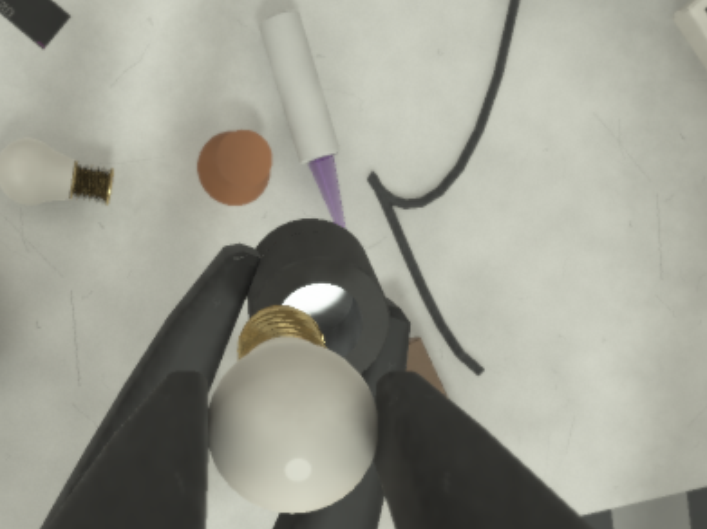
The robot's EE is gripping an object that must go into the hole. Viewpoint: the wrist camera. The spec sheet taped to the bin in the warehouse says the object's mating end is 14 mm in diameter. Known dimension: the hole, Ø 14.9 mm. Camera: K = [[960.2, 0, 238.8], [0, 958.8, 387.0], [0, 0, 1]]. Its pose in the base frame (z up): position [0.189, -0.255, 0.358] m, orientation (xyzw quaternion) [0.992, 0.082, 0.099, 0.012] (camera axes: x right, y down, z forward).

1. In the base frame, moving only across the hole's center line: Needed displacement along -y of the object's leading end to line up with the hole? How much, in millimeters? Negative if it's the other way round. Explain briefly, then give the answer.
Move right ≈ 6.9 mm, along [0.90, 0.35, 0.25]
Move to the far side ≈ 2.4 mm, along [0.42, -0.84, -0.34]
y: 6.9 × 0.35 + 2.4 × -0.84 = 0.4 mm
Final answer: -0.4

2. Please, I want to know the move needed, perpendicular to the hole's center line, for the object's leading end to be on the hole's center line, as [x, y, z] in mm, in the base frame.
[7.3, 0.4, 0.9]

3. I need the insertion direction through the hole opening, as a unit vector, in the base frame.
[0.10, 0.41, -0.91]

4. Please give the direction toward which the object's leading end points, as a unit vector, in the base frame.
[0.10, 0.41, -0.91]

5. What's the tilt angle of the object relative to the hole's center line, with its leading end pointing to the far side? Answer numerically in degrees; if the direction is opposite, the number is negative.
0

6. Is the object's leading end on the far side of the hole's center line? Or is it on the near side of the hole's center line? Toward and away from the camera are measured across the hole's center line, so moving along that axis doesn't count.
Near side

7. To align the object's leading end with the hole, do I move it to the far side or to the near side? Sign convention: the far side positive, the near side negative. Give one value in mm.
2.4

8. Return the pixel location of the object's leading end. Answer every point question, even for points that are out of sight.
(280, 343)

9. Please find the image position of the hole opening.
(319, 324)

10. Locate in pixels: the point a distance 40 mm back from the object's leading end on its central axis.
(298, 469)

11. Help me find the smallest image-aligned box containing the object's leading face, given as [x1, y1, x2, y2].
[238, 304, 322, 381]

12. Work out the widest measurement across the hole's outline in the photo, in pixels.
87 px

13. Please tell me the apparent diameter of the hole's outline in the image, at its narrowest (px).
80 px

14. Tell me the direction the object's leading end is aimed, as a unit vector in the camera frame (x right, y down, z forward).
[-0.02, -0.43, 0.90]

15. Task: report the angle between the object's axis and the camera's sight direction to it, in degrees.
23°

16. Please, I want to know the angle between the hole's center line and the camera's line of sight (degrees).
22°

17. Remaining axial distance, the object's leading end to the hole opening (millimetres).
10.6 mm

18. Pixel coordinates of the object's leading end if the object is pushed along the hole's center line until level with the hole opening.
(277, 319)

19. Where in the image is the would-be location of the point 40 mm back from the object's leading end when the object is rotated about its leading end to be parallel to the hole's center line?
(298, 469)
